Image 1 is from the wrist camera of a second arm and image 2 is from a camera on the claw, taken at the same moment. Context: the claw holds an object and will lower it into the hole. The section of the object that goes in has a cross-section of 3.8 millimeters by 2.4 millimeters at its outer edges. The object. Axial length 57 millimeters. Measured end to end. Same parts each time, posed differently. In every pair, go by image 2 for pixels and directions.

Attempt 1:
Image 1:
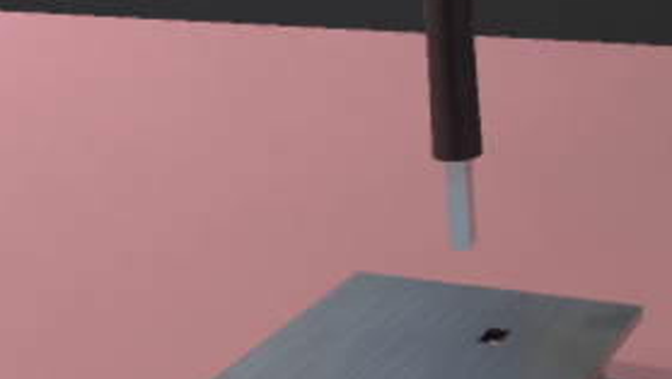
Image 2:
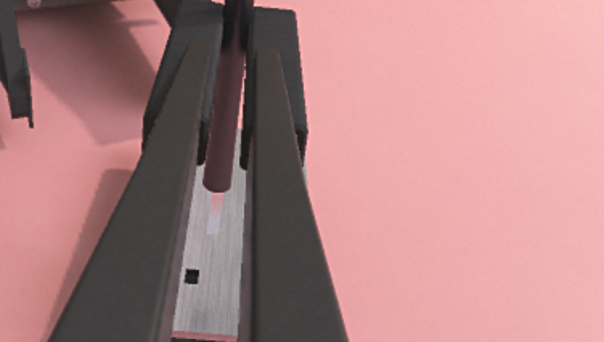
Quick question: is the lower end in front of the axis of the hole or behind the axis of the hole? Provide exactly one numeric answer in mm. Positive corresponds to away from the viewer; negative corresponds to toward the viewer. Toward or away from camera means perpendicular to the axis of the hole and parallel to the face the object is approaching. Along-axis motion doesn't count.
1.1

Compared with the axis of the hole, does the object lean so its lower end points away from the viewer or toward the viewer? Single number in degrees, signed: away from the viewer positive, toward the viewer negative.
0

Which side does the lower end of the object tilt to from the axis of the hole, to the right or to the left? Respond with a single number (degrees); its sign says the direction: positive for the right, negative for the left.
-1
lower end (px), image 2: [211, 227]
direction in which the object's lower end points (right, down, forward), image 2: [-0.13, 0.93, 0.34]
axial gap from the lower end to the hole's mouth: 11.3 mm

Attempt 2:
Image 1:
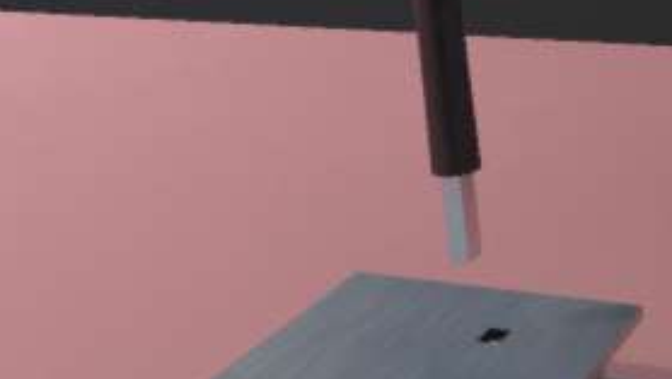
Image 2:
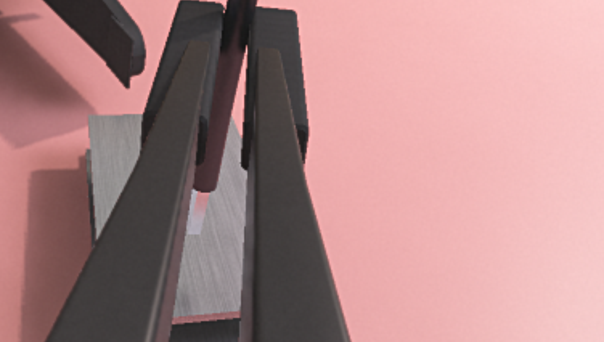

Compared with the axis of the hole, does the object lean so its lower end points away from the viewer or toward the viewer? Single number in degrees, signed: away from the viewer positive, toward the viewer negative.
-1

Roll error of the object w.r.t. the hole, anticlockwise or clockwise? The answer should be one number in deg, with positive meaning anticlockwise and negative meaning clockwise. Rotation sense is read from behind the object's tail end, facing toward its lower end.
0

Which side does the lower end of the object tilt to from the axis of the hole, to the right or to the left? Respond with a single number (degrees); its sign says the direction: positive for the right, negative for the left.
-4

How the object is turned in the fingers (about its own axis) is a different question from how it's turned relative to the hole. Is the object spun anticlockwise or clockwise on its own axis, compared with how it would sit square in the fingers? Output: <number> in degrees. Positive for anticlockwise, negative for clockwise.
15
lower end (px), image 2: [192, 228]
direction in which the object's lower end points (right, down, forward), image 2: [-0.21, 0.92, 0.32]
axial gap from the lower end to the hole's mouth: 8.9 mm

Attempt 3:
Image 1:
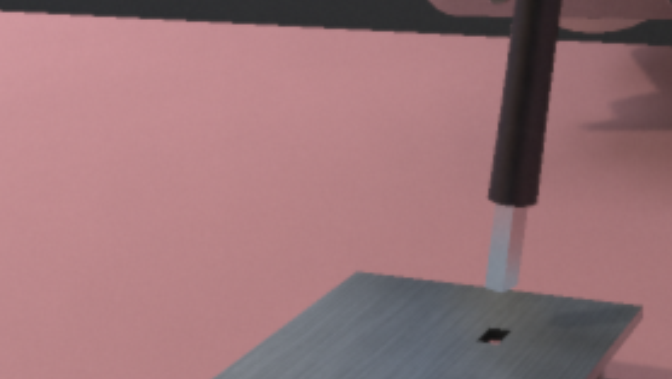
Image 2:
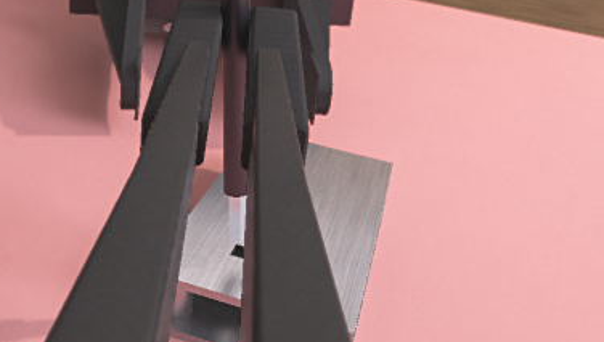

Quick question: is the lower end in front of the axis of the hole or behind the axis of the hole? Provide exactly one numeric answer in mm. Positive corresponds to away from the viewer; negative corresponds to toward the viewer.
-2.7

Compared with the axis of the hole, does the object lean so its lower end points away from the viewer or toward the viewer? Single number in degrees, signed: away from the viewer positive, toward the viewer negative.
4

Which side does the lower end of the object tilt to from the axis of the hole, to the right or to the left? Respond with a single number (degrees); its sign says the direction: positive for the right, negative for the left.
8
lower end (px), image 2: [239, 235]
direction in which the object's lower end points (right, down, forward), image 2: [0.00, 0.96, 0.30]
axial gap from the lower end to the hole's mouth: 5.1 mm

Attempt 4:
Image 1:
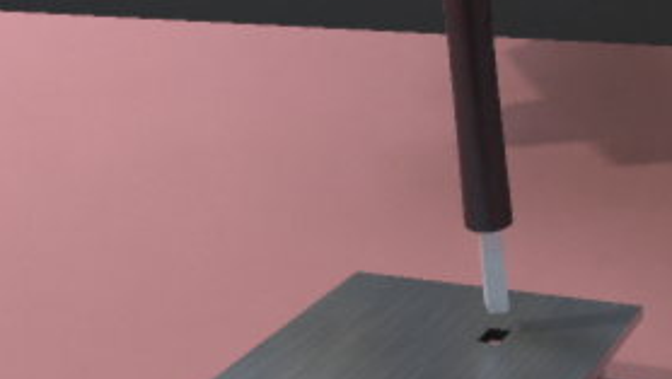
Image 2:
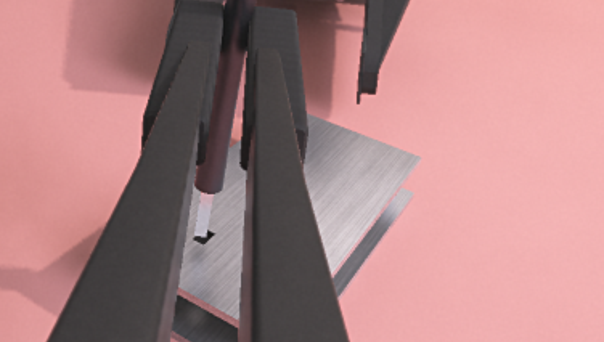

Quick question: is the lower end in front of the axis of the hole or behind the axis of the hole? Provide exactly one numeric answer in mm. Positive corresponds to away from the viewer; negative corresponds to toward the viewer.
-1.8

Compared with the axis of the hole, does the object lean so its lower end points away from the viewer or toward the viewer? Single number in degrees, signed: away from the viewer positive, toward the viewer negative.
-2

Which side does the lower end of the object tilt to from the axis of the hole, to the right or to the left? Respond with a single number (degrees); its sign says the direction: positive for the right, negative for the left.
-4
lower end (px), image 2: [200, 230]
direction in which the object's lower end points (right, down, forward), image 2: [-0.17, 0.93, 0.31]
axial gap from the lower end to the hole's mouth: 2.8 mm

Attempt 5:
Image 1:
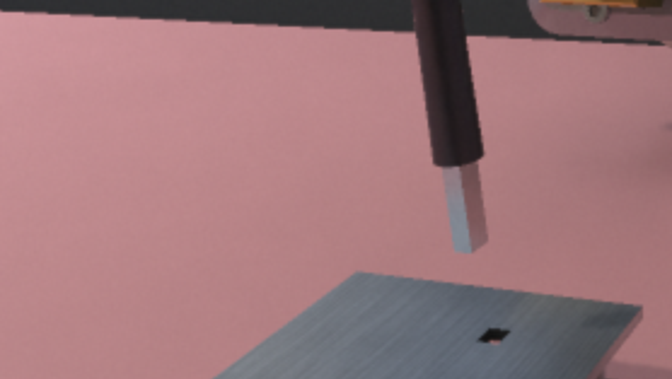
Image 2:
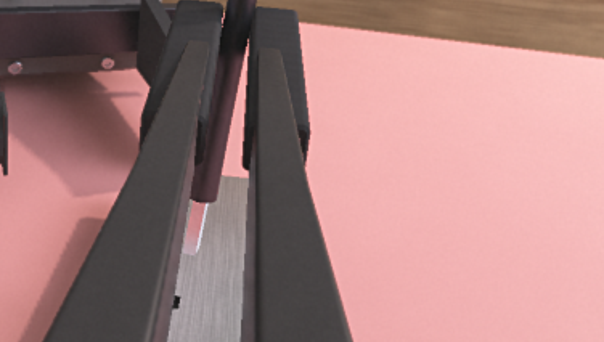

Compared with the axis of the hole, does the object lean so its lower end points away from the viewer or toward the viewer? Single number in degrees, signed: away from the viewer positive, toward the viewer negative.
-3

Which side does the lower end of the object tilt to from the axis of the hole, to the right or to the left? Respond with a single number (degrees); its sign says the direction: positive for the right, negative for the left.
-5
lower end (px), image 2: [190, 250]
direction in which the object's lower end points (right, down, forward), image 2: [-0.20, 0.97, 0.11]
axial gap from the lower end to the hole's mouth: 10.7 mm

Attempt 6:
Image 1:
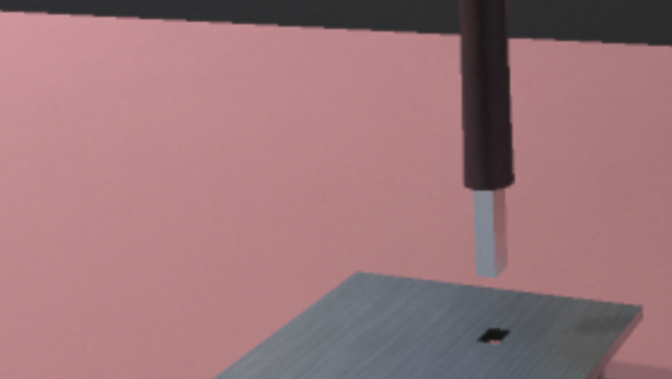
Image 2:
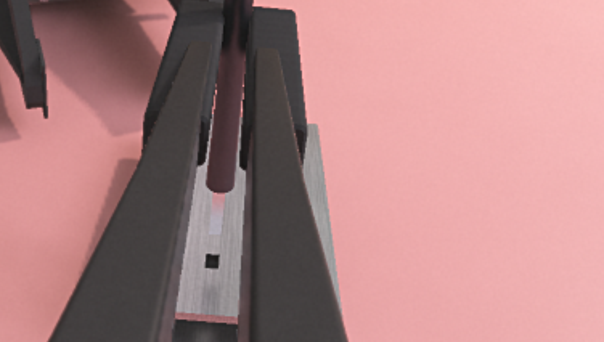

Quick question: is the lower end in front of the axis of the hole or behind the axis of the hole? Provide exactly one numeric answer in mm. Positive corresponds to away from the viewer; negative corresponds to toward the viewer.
0.0

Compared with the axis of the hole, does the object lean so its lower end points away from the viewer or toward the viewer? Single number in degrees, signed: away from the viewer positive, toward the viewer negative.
0

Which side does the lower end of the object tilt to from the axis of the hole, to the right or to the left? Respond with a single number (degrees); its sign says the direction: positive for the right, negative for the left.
0
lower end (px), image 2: [215, 228]
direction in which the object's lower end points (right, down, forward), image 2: [-0.11, 0.93, 0.34]
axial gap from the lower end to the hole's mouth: 8.0 mm
